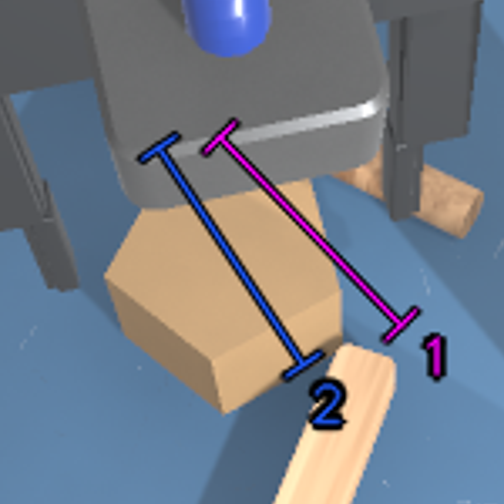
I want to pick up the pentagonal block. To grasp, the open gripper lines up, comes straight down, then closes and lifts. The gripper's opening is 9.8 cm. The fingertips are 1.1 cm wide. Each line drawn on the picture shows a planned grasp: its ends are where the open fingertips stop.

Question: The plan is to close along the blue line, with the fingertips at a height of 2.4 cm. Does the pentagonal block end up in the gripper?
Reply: Yes
